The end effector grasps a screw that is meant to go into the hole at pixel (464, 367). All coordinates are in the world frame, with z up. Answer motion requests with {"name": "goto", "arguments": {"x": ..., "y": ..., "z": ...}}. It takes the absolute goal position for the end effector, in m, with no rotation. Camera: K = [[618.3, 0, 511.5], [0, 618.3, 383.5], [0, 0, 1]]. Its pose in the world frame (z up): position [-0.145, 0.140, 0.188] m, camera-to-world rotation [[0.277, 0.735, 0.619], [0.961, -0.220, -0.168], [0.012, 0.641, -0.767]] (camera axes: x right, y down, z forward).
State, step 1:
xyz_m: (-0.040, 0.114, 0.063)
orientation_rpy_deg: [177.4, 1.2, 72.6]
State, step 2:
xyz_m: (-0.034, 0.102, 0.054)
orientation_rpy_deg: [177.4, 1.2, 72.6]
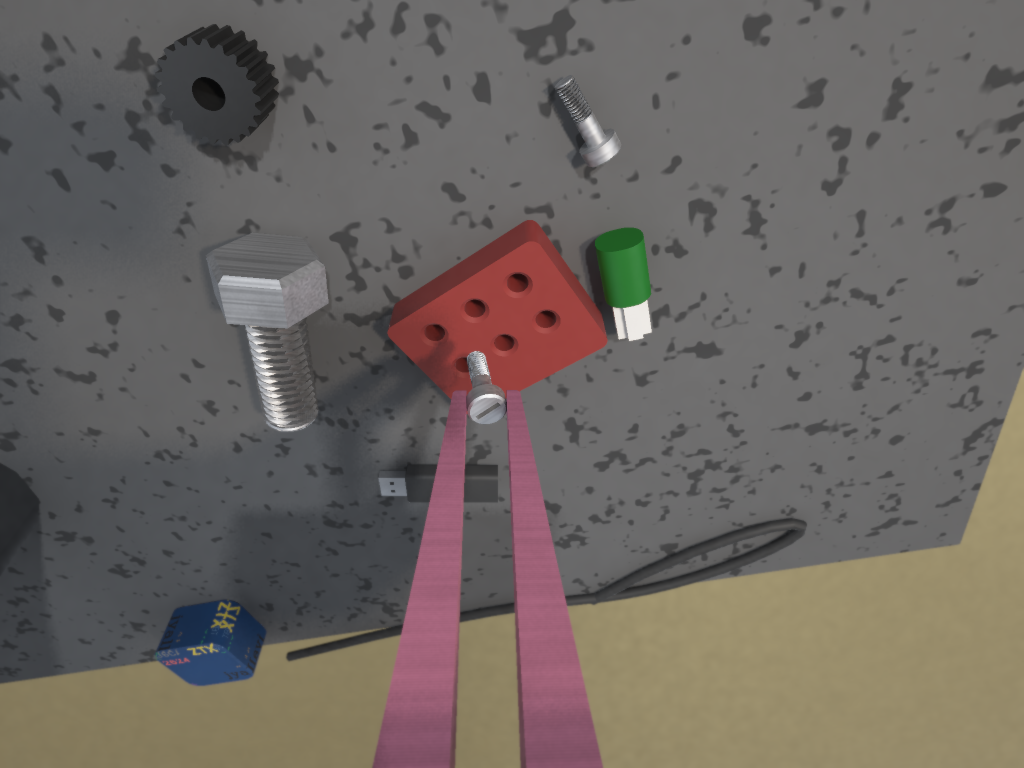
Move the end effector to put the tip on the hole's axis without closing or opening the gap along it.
{"name": "goto", "arguments": {"x": -0.016, "y": 0.091, "z": 0.054}}
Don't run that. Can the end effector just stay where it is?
{"name": "goto", "arguments": {"x": -0.034, "y": 0.102, "z": 0.054}}
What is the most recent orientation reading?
[177.4, 1.2, 72.6]
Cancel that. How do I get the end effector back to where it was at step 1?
{"name": "goto", "arguments": {"x": -0.040, "y": 0.114, "z": 0.063}}
